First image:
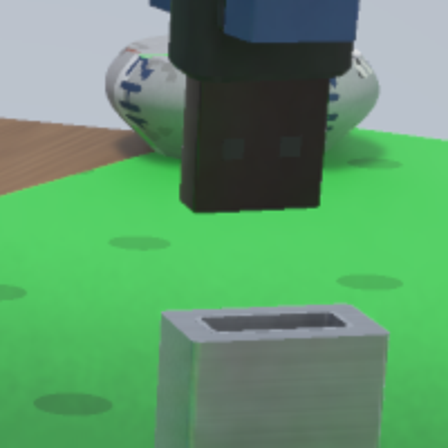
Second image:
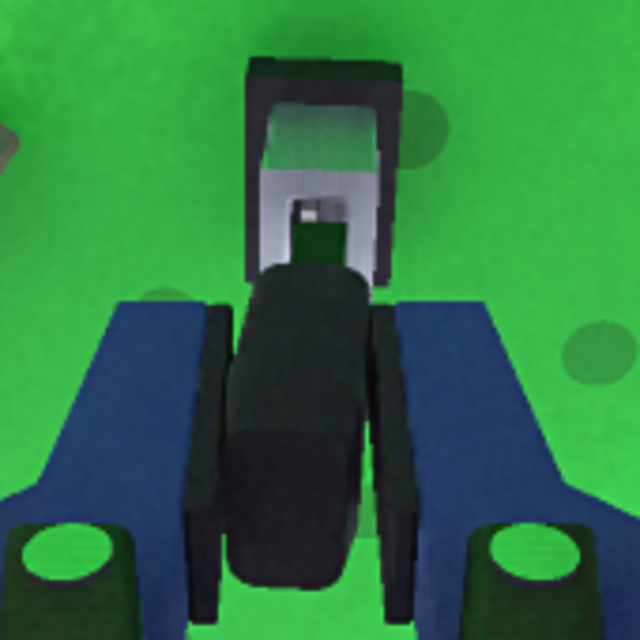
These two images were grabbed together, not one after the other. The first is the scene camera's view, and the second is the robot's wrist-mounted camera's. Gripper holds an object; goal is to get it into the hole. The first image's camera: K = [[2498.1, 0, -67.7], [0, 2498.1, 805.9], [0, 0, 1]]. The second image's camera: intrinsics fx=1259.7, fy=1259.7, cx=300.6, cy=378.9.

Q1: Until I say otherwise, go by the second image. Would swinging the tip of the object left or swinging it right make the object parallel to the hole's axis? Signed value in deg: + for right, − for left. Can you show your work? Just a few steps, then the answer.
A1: Tip at [322, 282]
30 mm back along its center line: [291, 472]
If it were straight, that would be at [313, 477]
The difference has a component of 22.2 px left
At about 14.59 px/mm, that's 22.2 / 14.59 = 1.5 mm
Its tail end leans asin(1.5 / 30) = 3° that way, so its tip points right
So: -3
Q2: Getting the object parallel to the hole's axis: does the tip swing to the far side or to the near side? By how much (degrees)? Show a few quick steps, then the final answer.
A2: Tip at [322, 282]
30 mm back along its center line: [291, 472]
If it were straight, that would be at [313, 477]
The difference has a component of 3.7 px to the near side
At about 11.97 px/mm, that's 3.7 / 11.97 = 0.3 mm
Its tail end leans asin(0.3 / 30) = 1° that way, so its tip points to the far side
So: 1° to the near side
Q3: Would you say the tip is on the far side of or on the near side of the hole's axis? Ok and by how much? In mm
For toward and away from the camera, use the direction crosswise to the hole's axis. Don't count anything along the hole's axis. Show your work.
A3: The second image: tip at [322, 282], hole at [316, 260]
The first image: tip at [249, 205], hole at [274, 322]
Let g be the gap along the axis, d the offset away from the second image's camera, and s the offset to the right in the second image
s ≈ 0.6 mm
In the second image it looks 1.9 mm out along the axis: 0.43 g + 0.9 d - 0.01 s = 1.9
In the first image it looks 10.2 mm out along the axis: 0.97 g + 0.08 d + 0.24 s = 10.2
Solving: g = 10.6 mm, d = -3.0 mm
So: 3.0 mm to the near side
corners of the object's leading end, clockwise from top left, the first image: [177, 202], [303, 195], [320, 208], [192, 215]
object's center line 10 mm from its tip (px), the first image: [257, 92]
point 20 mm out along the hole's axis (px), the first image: [290, 99]
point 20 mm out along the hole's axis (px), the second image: [311, 363]
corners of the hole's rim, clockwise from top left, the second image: [291, 198], [346, 200], [340, 319], [288, 317]
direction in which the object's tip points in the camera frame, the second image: [0.08, -0.50, 0.86]
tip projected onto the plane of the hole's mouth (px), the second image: [324, 233]
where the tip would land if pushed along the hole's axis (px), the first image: [241, 321]
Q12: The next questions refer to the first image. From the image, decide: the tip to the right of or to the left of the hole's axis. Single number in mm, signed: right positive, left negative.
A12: -3.0
